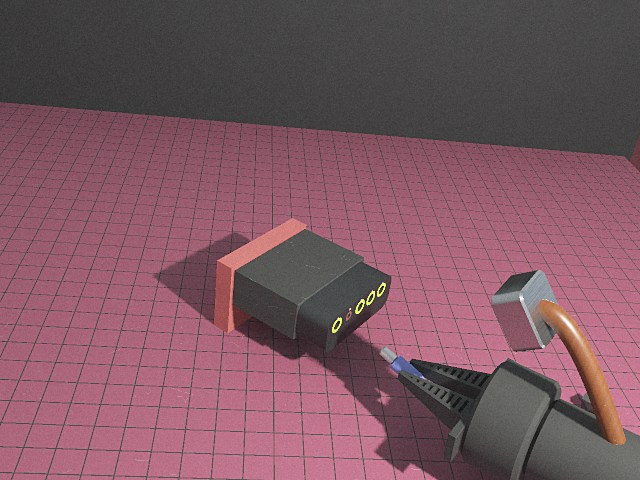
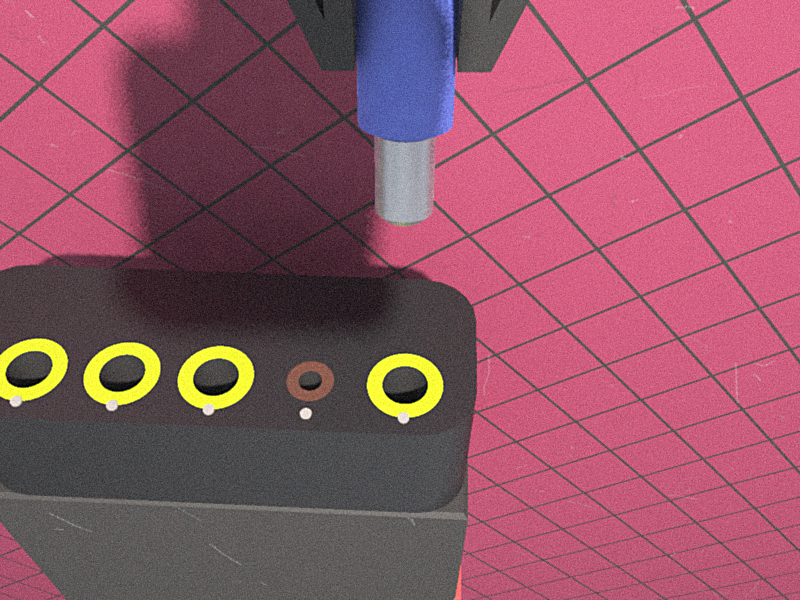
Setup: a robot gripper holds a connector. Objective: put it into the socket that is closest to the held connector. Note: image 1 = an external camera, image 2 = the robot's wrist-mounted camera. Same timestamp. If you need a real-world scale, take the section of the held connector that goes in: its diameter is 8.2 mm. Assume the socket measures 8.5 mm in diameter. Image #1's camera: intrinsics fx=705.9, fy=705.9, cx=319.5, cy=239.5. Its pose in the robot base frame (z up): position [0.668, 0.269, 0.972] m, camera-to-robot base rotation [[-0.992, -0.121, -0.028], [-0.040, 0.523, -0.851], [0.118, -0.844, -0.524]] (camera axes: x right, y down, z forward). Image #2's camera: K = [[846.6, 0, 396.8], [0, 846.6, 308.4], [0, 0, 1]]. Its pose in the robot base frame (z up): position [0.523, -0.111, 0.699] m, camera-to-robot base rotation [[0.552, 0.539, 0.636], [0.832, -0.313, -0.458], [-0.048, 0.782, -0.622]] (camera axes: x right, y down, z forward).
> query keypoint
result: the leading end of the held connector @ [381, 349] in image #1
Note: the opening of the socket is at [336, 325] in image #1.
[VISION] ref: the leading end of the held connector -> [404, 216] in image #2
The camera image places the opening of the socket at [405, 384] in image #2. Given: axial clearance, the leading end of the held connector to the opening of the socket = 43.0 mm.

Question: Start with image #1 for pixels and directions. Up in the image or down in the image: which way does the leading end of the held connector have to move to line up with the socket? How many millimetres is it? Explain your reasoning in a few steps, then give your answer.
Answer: Tip at [381, 349], socket at [336, 325]
Gap along the axis ≈ 43.0 mm
Pushed straight in, it lands at [337, 324]
Its miss has a component of 0.5 px up in the image
Scale that way ≈ 1.23 px/mm
Offset = 0.5 / 1.23 = 0.4 mm
Final answer: 0.4 mm down

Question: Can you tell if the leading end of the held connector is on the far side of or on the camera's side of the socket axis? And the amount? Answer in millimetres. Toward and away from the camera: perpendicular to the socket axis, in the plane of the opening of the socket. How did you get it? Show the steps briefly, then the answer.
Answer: Image #1: tip at [381, 349], socket at [336, 325]
Image #2: tip at [404, 216], socket at [405, 384]
Let g be the gap along the axis, d the offset away from image #1's camera, and s the offset downward in image #1
s ≈ -0.4 mm
In image #1 it looks 39.9 mm out along the axis: 0.92 g + 0.38 d = 39.9
In image #2 it looks -0.6 mm across the axis (right is positive): -0.73 d + 0.69 s = -0.6
Solving: g = 43.2 mm, d = 0.4 mm
Final answer: 0.4 mm to the far side

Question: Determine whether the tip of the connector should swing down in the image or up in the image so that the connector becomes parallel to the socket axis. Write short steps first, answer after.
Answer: Tip at [381, 349]
20 mm back along its center line: [401, 366]
If it were straight, that would be at [403, 361]
The difference has a component of 5.9 px down in the image
At about 1.29 px/mm, that's 5.9 / 1.29 = 4.6 mm
Its tail end leans asin(4.6 / 20) = 13° that way, so its tip points up in the image
Final answer: Down

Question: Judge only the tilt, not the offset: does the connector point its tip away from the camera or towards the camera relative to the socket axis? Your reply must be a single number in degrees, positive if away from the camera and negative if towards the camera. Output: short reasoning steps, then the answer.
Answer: If it were straight, the connector would be seen about 72° from end-on
It's seen about 85° from end-on
Its tail end leans 85 - 72 = 13° away from the camera, so its tip points towards the camera
Final answer: -13

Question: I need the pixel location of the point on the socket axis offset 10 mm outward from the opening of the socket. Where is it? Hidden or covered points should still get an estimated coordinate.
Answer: [347, 330]

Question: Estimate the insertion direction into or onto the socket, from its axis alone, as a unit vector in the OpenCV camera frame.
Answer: [-0.80, -0.39, 0.45]

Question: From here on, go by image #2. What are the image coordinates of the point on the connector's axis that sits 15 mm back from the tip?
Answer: [405, 114]

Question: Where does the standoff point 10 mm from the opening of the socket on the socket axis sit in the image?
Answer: [405, 352]

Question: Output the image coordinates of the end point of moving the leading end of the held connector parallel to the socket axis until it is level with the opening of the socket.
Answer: [401, 384]

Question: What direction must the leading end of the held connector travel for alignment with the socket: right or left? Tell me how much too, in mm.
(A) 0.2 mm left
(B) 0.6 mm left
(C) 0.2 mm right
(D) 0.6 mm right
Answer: D

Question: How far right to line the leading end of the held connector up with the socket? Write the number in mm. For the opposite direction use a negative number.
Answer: 0.6
